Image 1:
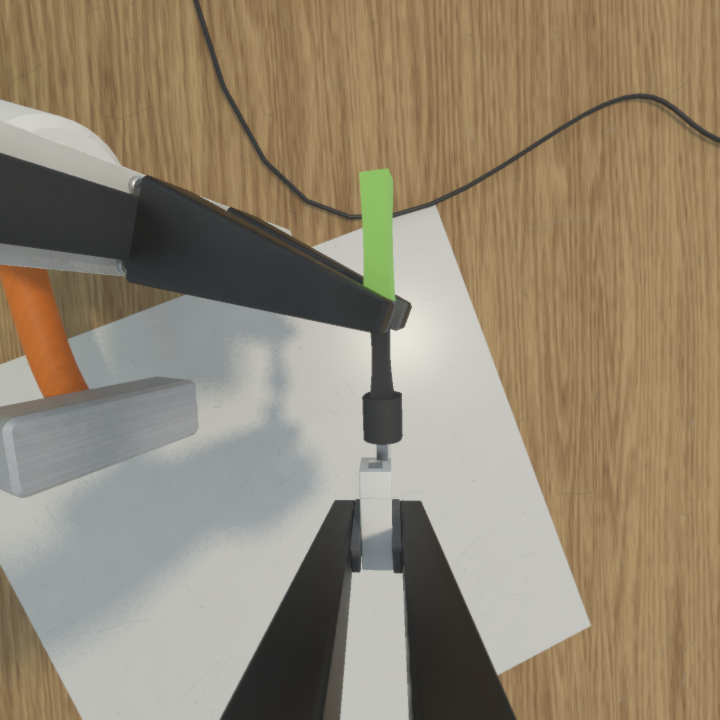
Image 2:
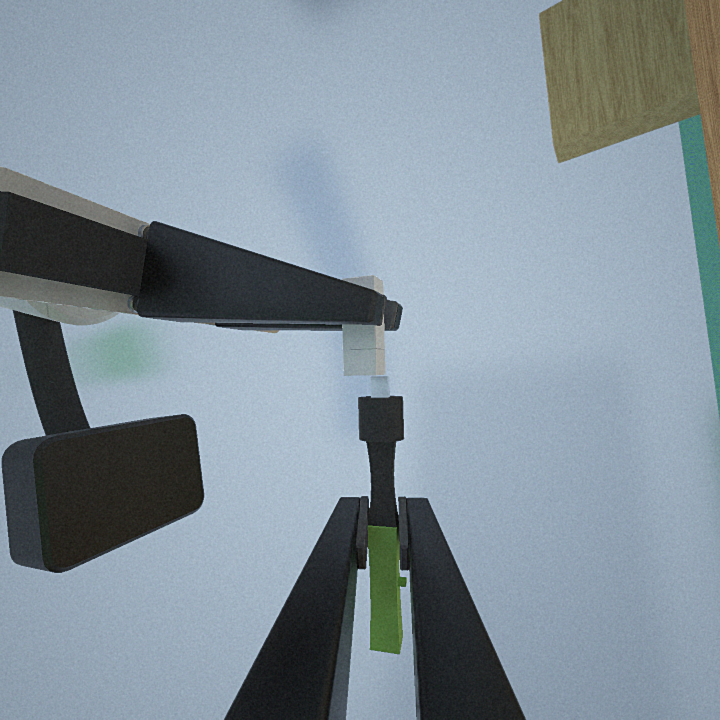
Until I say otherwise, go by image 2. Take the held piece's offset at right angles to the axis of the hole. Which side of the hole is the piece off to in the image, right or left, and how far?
Right, 3.8 mm

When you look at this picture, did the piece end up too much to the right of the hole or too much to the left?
right

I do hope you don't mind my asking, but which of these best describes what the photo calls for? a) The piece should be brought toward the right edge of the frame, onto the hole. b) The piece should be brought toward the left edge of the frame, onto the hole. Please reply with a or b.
b

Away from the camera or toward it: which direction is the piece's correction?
Toward the camera.

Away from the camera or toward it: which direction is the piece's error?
Away from the camera.

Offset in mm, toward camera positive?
-0.7 mm
